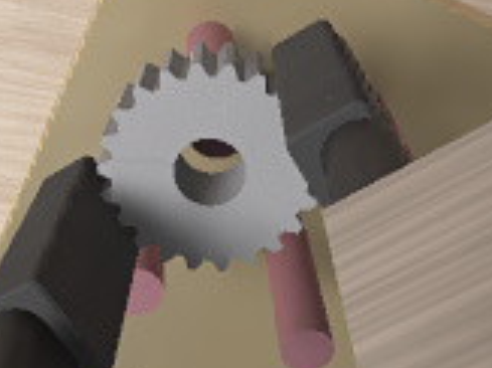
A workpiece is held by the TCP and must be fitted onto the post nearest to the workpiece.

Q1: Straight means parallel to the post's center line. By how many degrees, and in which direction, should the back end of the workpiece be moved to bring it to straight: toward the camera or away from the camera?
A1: 7°, away from the camera
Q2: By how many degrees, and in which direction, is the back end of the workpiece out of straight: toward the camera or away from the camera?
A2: 7°, toward the camera
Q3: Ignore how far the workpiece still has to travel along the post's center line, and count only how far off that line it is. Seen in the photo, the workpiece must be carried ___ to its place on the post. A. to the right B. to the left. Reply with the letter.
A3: A
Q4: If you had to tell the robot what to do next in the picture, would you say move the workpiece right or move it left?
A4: I'd say move it right.
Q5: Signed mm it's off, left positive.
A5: 1 mm
